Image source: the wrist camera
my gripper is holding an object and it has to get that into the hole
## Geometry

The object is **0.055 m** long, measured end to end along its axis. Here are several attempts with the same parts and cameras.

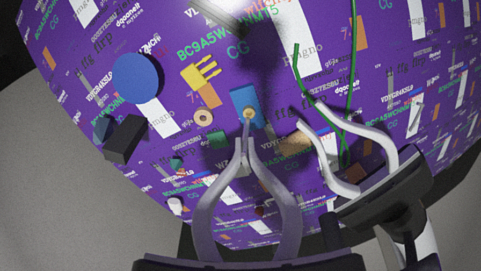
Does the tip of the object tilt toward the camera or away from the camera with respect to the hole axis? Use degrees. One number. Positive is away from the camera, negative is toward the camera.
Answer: -2.0
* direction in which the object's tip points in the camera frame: [0.09, -0.64, 0.76]

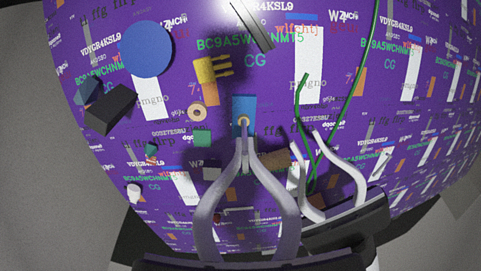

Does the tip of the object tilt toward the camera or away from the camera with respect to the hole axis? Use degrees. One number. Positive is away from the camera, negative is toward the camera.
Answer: -2.0
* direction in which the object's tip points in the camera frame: [0.00, -0.60, 0.80]

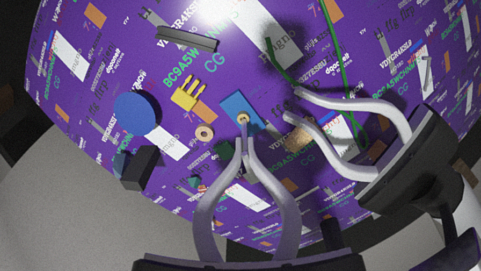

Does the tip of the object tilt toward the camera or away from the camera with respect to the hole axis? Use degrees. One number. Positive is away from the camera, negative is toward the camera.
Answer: -2.2
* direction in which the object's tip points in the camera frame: [0.00, -0.60, 0.80]

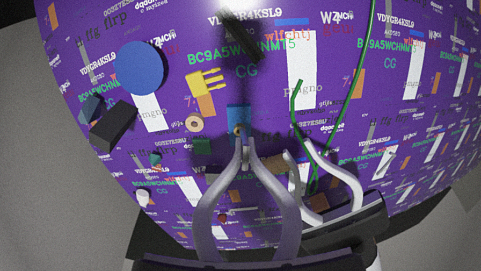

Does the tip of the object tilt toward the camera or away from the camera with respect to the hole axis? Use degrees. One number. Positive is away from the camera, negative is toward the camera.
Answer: 18.4
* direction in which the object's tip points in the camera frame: [-0.06, -0.32, 0.95]

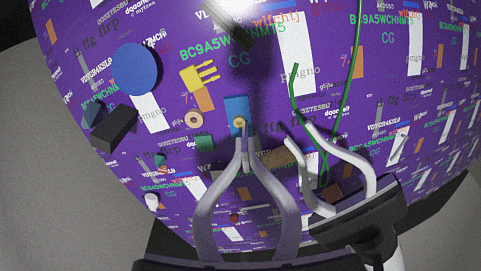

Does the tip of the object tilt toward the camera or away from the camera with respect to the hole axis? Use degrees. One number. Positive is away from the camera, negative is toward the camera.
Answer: 5.0
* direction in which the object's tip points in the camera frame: [0.04, -0.51, 0.86]

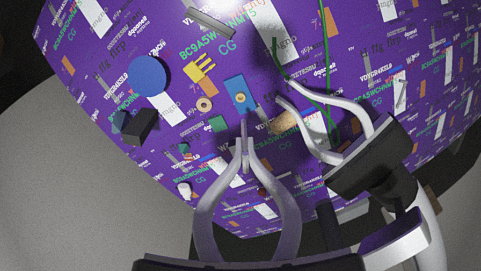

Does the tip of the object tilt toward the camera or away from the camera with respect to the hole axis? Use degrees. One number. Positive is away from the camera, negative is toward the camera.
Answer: 0.3
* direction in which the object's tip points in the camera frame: [-0.02, -0.60, 0.80]

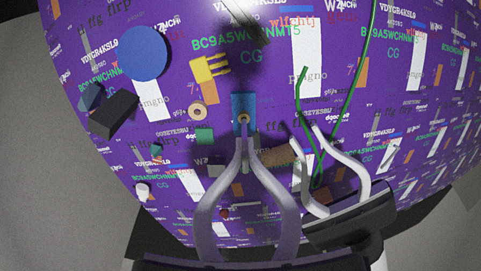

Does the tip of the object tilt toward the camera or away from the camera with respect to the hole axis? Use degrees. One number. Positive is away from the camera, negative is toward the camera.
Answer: 0.0
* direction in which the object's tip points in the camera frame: [0.00, -0.60, 0.80]

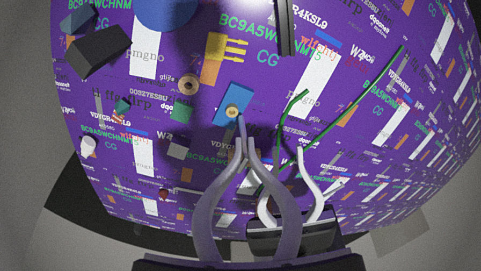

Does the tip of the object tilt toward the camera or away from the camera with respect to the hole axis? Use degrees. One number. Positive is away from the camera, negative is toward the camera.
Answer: -5.0
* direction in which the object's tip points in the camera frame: [-0.08, -0.71, 0.70]
